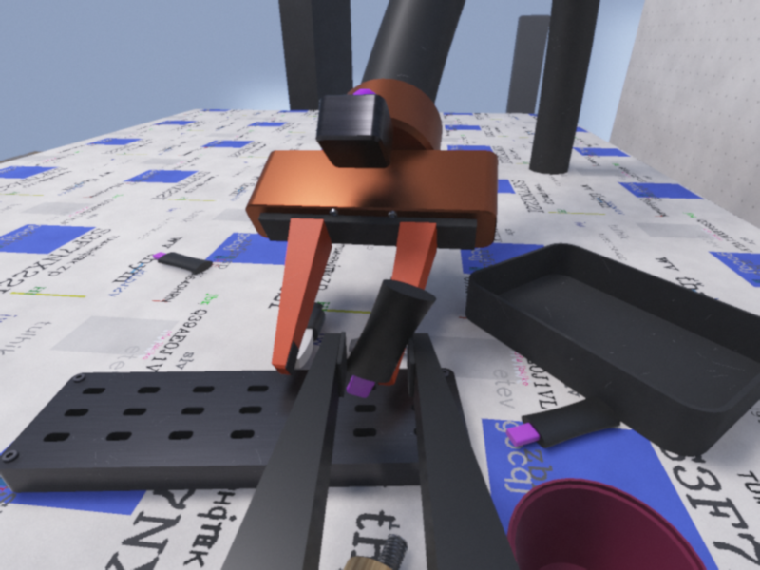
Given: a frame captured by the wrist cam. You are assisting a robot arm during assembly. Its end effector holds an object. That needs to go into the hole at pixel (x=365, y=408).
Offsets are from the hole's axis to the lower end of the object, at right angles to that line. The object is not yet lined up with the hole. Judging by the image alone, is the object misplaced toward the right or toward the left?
Toward the left
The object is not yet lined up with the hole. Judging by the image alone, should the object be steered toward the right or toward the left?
Toward the right
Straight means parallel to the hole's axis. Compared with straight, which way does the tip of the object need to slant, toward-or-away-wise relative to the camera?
Toward the camera
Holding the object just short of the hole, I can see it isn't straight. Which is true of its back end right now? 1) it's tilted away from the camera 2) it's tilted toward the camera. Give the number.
2
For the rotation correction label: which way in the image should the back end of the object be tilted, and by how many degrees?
Left, 21°
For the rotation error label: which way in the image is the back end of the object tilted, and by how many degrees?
Right, 21°
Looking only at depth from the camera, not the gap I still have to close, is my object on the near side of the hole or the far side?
It's on the near side.
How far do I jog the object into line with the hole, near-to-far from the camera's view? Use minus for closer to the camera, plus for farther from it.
+15.3 mm
